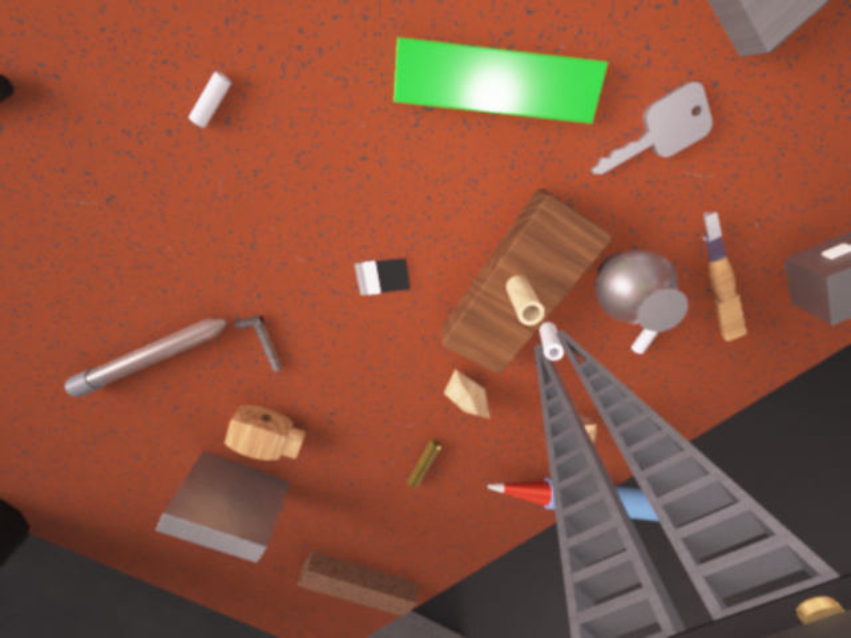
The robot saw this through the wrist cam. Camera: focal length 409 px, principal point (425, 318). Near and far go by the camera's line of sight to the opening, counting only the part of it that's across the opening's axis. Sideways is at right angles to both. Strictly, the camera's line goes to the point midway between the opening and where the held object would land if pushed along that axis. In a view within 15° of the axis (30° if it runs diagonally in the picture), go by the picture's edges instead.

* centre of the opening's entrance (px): (531, 313)
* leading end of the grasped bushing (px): (548, 329)
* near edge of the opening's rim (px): (527, 306)
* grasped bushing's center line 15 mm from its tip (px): (552, 344)
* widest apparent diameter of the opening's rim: 19 px
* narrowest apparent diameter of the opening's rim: 16 px
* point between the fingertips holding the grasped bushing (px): (552, 343)
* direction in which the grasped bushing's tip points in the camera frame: [0.18, -0.35, 0.92]
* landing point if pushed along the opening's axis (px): (547, 328)
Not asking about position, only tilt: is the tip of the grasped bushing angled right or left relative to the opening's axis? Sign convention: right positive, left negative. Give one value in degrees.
+5.3
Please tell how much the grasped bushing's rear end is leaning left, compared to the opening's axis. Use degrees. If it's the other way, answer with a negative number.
+5.3
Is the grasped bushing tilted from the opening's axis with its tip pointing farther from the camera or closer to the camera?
farther
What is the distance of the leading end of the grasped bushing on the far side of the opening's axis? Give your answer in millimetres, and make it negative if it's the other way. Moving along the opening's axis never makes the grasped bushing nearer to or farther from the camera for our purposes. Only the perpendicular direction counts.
+9.6
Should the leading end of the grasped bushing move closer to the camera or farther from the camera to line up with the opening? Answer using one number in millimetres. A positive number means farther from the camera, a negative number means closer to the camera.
-9.6
